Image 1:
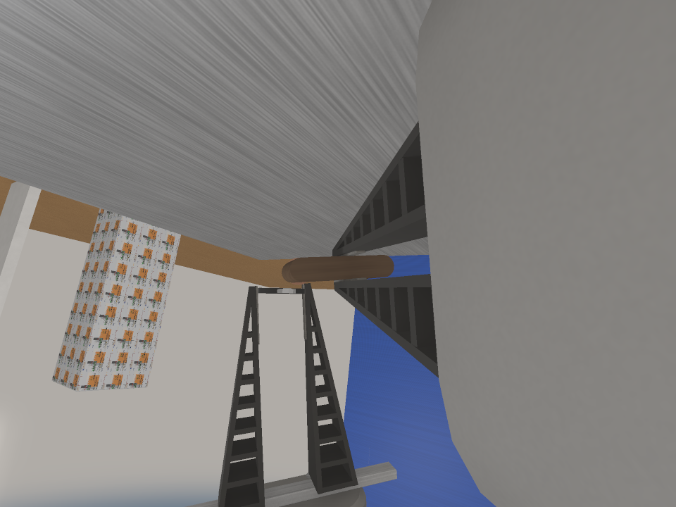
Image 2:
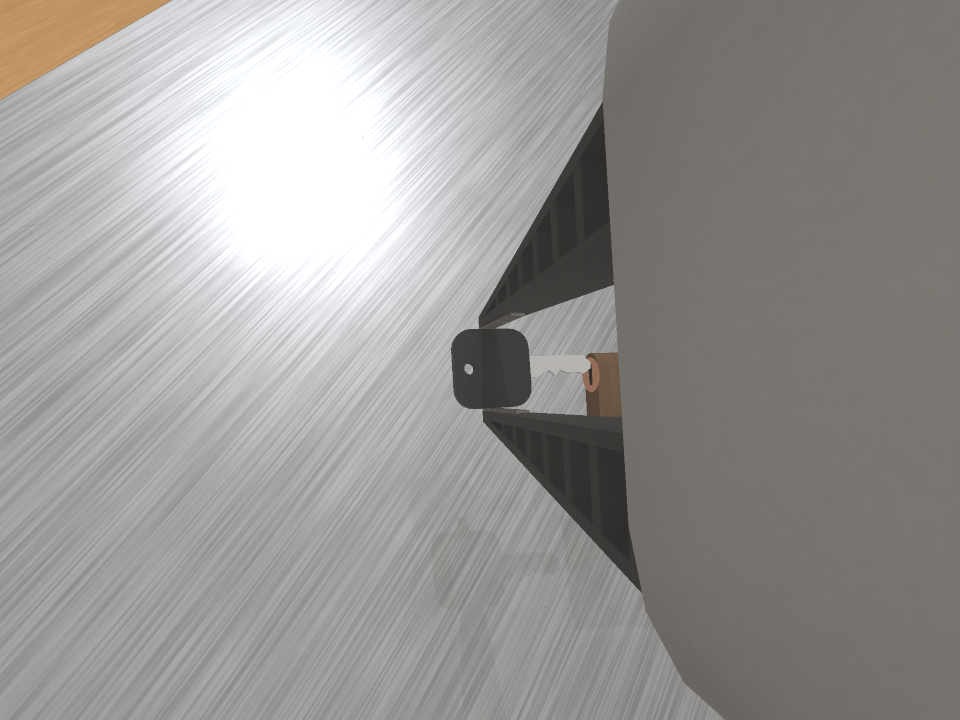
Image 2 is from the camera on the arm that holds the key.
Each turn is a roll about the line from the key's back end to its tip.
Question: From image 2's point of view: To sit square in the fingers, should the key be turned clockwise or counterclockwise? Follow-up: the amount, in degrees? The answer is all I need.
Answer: 4 deg clockwise

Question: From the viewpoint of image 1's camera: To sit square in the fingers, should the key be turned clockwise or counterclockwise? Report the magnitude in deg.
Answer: 4 deg counterclockwise

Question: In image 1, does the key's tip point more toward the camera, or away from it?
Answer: Toward

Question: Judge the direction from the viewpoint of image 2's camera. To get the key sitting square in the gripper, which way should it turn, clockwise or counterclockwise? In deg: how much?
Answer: 4 deg clockwise

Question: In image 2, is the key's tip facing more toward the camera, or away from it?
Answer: Away
